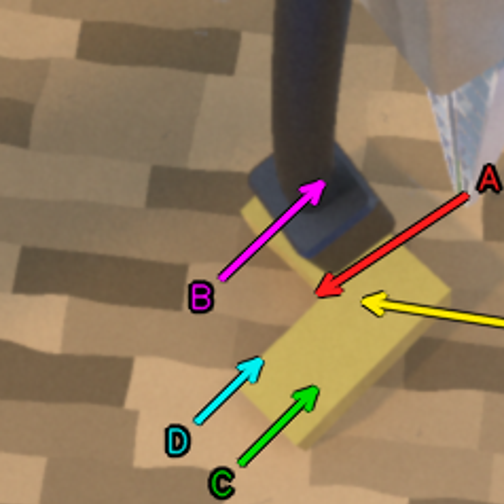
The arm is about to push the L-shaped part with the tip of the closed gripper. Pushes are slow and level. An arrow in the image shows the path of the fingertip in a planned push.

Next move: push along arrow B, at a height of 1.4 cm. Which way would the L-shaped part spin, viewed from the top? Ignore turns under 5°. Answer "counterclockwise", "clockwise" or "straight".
clockwise
